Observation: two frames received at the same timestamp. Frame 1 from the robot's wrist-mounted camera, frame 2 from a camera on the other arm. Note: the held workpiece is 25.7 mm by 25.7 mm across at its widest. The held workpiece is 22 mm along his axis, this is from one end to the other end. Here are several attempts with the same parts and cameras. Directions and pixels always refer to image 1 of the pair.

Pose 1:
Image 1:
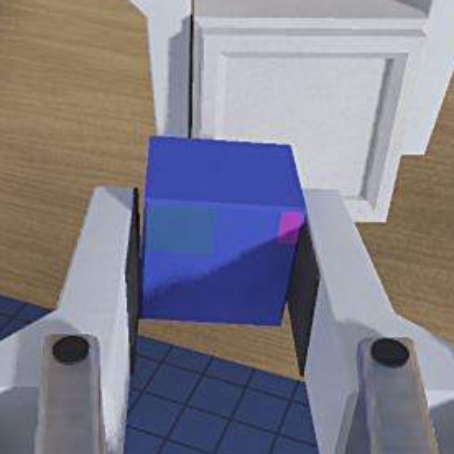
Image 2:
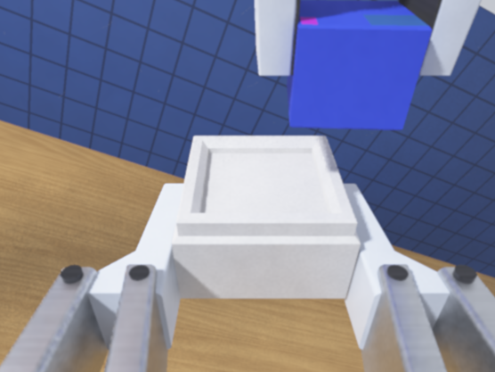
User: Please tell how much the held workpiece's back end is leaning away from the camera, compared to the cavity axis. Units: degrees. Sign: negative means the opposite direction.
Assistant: 0
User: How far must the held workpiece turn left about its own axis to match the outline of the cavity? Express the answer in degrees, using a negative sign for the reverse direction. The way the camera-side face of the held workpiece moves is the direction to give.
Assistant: 4
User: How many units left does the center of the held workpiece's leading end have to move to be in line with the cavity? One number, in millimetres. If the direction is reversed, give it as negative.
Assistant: -19

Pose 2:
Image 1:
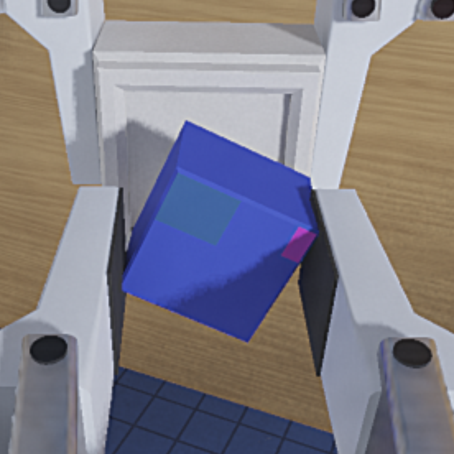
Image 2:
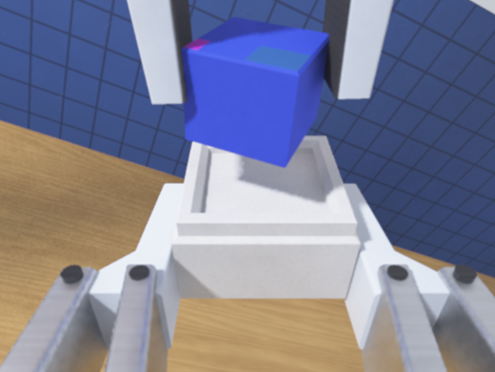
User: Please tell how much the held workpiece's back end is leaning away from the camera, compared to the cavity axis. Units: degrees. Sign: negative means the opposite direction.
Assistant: -4
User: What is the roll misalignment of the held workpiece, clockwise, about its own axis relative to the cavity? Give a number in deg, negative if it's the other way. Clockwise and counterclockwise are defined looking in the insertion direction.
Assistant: 24
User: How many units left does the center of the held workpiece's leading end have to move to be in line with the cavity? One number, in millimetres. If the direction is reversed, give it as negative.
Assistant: 3

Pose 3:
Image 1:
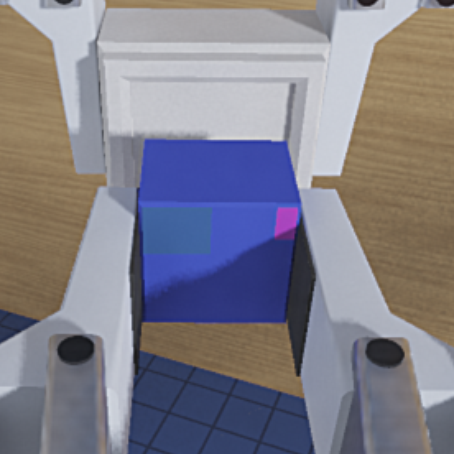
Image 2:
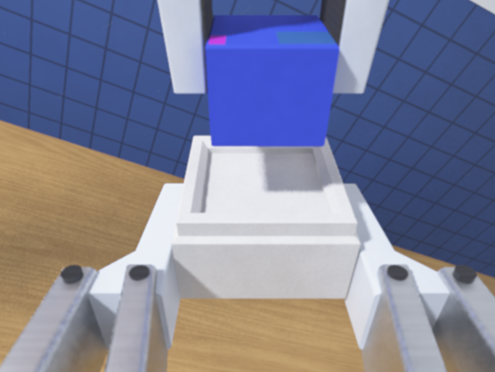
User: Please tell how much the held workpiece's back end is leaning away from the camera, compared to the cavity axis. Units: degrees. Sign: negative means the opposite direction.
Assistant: 0
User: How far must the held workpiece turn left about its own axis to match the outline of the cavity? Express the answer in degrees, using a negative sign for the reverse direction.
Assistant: 0
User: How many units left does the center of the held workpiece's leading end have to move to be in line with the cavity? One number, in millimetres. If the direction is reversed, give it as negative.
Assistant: 0

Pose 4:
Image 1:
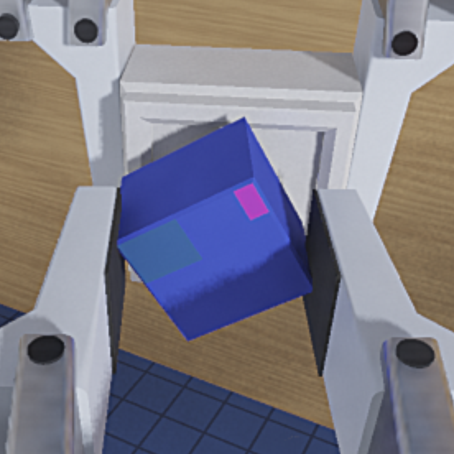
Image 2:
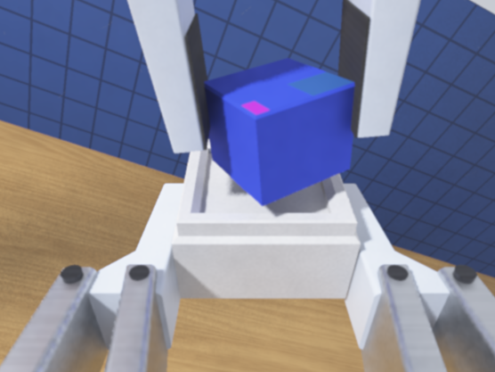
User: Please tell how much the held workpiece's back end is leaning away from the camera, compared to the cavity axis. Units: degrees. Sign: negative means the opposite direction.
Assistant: 1
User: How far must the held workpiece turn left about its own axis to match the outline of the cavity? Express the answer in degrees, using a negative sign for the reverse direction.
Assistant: -30
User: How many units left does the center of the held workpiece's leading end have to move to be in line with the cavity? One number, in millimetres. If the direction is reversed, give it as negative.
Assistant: -4

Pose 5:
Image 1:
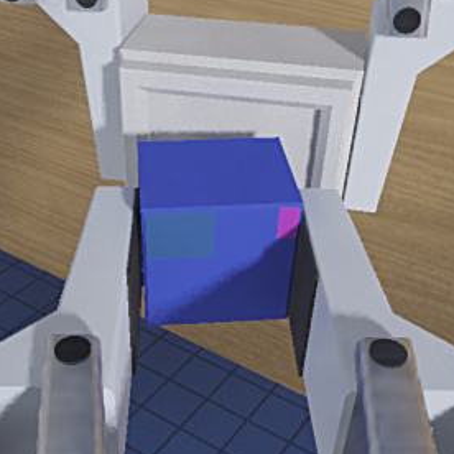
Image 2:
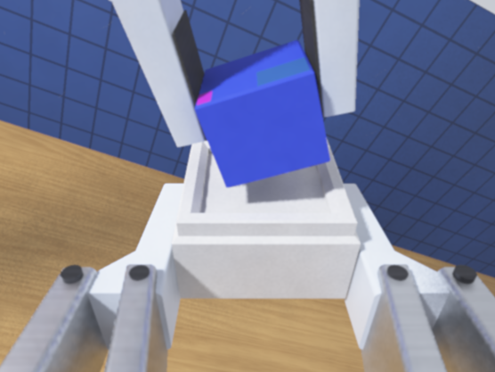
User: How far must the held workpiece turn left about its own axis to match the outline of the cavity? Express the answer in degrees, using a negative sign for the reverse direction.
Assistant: 0
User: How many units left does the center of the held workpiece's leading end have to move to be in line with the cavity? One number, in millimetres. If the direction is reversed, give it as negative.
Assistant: -3
